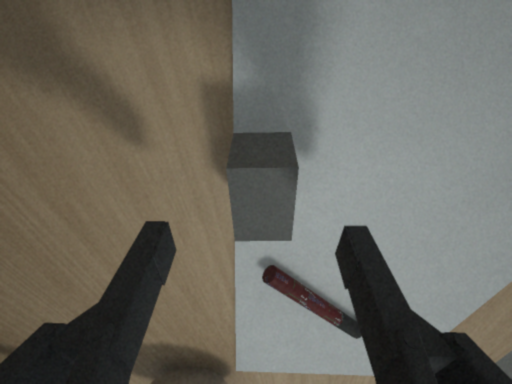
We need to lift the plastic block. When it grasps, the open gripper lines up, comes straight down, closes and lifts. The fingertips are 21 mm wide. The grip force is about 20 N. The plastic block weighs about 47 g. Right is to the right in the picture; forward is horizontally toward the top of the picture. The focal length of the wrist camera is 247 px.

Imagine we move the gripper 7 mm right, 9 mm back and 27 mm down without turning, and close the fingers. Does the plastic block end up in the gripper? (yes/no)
yes
